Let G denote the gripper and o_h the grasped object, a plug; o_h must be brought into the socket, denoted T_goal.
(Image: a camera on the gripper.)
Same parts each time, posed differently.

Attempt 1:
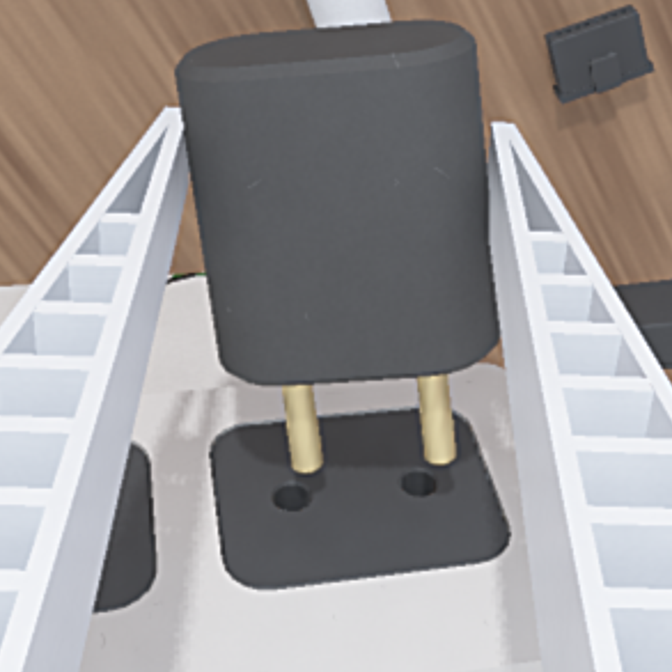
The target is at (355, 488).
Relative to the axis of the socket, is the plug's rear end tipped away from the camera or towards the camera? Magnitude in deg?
10.6° away
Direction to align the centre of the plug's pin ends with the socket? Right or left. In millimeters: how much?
2.4 mm left
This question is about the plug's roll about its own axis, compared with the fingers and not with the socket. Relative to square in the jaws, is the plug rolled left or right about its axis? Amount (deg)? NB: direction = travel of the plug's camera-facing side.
4.5° left
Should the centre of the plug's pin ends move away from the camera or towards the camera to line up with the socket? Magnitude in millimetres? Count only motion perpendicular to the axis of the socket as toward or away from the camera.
3.4 mm away
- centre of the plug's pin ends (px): (374, 462)
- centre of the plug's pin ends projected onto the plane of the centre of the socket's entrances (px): (370, 507)
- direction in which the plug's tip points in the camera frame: [0.10, 0.96, 0.28]

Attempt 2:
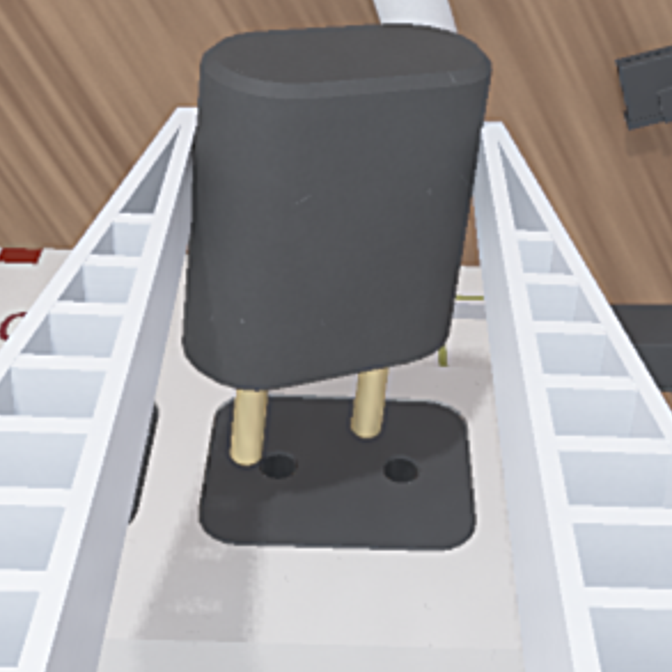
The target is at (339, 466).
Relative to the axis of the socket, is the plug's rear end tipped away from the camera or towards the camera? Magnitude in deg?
3.6° away
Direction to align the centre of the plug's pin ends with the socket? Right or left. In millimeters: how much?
5.1 mm right
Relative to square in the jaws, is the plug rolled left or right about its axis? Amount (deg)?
25.5° right
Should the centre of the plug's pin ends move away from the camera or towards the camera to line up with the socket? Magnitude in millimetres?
7.5 mm away
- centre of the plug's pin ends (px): (307, 443)
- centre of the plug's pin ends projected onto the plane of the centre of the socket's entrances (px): (304, 501)
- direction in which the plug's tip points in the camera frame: [-0.12, 0.92, 0.38]

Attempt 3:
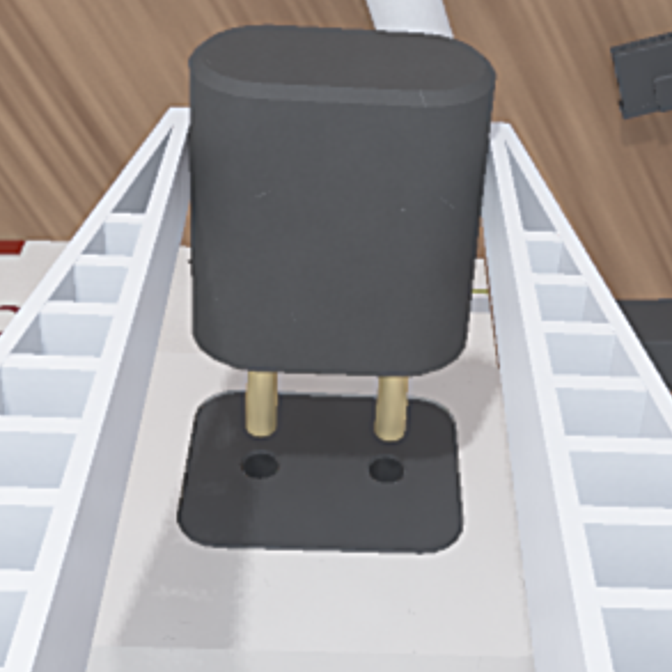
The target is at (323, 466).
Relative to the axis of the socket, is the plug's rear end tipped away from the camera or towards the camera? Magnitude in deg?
0.0°
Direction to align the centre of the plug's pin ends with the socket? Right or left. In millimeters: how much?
0.0 mm
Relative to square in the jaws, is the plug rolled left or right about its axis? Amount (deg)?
0.0°
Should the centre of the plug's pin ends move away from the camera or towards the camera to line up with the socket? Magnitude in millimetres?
0.0 mm
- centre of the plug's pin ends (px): (325, 430)
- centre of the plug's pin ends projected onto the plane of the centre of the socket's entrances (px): (323, 466)
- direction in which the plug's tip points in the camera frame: [-0.07, 0.89, 0.45]

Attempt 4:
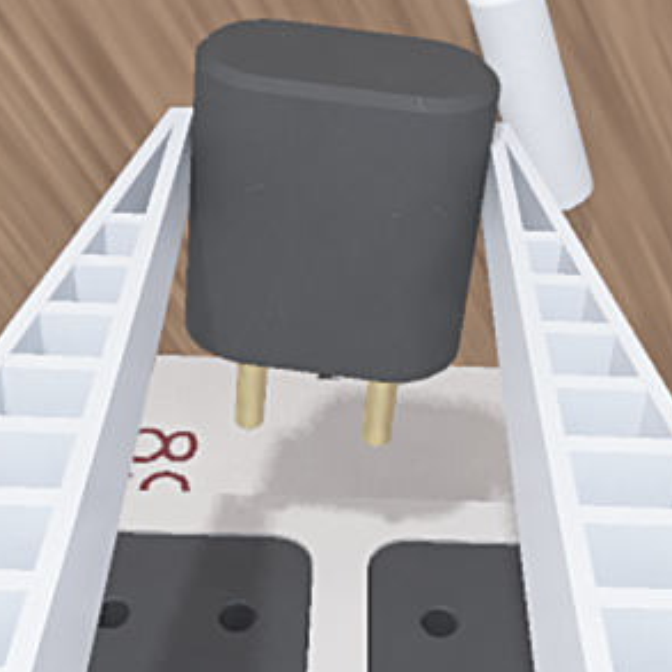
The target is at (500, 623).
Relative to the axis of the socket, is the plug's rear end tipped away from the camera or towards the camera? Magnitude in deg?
0.3° away
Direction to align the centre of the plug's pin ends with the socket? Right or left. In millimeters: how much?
31.0 mm right
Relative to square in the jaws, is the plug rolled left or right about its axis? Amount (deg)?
5.2° left
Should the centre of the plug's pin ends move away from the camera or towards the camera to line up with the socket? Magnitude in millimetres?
5.3 mm towards
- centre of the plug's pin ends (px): (312, 430)
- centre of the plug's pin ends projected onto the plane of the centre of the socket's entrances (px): (306, 575)
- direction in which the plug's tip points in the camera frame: [-0.11, 0.89, 0.45]

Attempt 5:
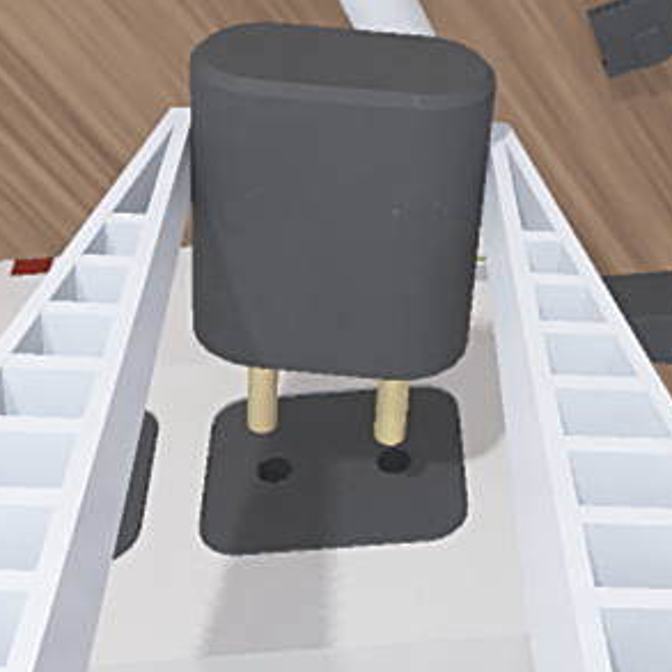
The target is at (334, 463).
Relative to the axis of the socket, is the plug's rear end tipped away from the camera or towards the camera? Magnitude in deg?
2.8° away
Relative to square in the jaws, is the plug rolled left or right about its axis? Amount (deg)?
4.8° left
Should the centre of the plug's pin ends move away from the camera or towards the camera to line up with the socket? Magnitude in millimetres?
7.4 mm away
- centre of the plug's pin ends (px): (325, 430)
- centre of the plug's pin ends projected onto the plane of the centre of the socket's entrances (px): (334, 500)
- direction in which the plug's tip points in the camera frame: [-0.07, 0.89, 0.45]

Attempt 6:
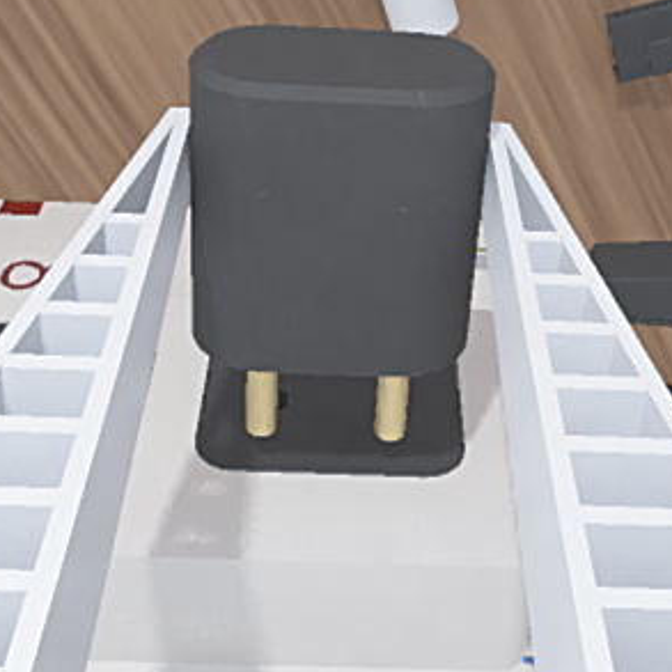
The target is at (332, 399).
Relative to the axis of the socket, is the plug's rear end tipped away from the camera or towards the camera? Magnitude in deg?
0.0°
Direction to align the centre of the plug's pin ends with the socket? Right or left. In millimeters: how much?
0.8 mm right
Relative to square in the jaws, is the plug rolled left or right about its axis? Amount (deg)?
0.0°
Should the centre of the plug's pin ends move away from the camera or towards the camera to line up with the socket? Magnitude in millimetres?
13.5 mm away
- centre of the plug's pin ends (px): (325, 430)
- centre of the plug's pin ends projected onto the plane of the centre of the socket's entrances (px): (324, 459)
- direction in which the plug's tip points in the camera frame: [-0.07, 0.89, 0.45]

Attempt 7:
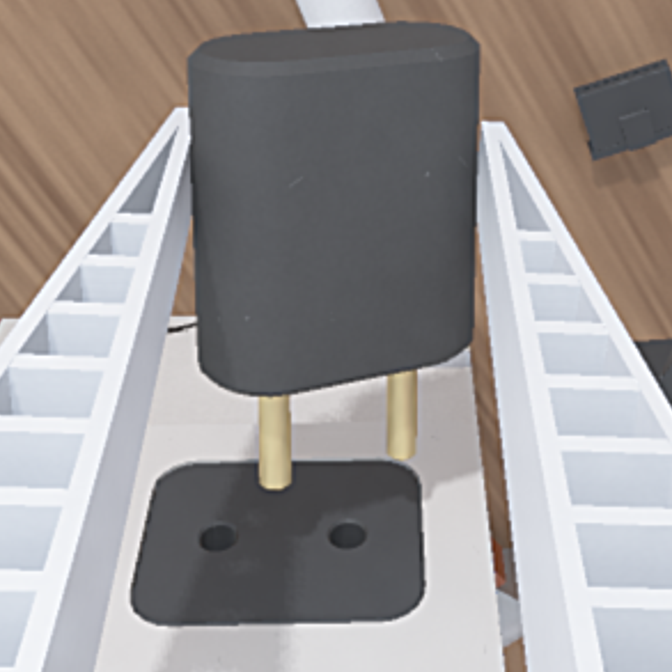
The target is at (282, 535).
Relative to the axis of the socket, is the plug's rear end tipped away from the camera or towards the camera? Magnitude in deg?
9.9° away
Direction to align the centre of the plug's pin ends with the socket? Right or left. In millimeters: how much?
8.6 mm left
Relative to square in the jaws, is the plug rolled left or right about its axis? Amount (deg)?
22.2° right
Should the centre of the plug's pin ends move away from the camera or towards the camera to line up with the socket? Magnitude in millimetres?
2.6 mm away
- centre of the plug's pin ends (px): (339, 468)
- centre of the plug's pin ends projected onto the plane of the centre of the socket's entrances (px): (342, 543)
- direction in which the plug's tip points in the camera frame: [-0.01, 0.97, 0.25]

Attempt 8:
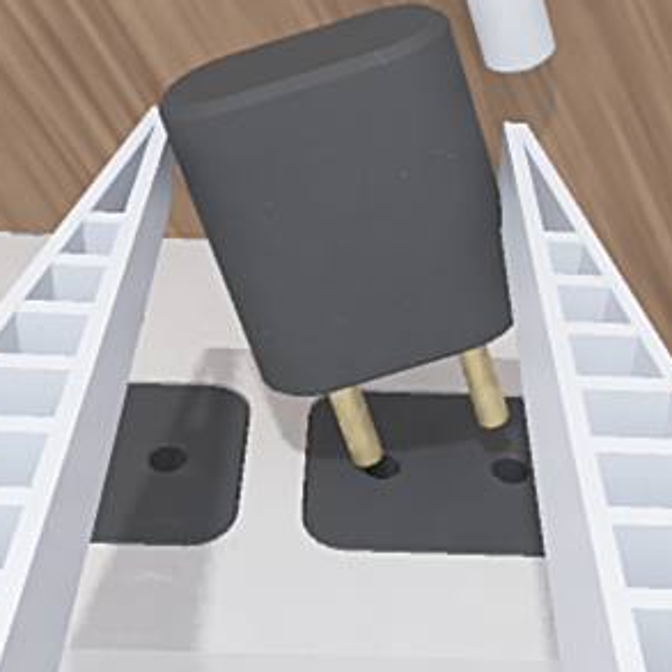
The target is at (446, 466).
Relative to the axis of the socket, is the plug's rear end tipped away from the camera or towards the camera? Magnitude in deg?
4.1° away
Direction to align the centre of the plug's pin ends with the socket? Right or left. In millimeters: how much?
2.5 mm right
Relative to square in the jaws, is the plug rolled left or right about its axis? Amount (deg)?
3.7° right
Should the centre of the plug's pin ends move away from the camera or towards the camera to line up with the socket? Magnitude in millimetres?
0.3 mm away
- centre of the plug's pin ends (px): (431, 439)
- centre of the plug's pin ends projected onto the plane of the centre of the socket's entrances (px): (429, 466)
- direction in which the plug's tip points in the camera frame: [0.28, 0.90, 0.34]
